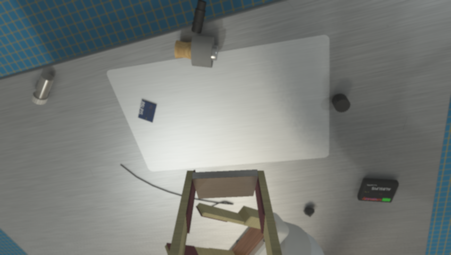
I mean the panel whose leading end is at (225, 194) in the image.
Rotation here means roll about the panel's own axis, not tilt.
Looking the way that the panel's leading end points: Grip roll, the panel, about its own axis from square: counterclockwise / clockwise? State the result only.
Counterclockwise
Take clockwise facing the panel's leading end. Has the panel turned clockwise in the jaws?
Yes
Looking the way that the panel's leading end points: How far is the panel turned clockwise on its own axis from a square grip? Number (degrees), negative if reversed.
-2
